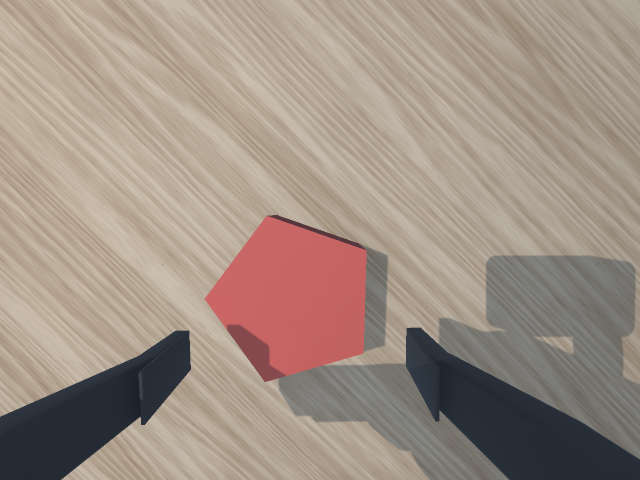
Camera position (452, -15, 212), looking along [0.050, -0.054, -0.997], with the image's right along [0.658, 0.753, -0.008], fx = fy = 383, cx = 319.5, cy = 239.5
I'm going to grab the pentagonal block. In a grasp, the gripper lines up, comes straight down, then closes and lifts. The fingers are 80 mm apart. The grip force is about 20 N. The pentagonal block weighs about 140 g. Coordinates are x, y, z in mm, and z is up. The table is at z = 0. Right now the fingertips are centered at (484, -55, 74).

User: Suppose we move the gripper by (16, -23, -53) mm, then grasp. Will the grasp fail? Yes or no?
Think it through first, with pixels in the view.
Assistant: Open fingertips: (213, 365) and (369, 363)
Their height above the table: 21 mm
Way in: clear.
The fingers overlap it by 18 mm from their tips.
They only catch its edge, so the first finger pushes it aside.
Answer: Yes

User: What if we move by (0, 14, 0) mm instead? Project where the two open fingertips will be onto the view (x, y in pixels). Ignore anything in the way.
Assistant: (219, 325) and (436, 322)
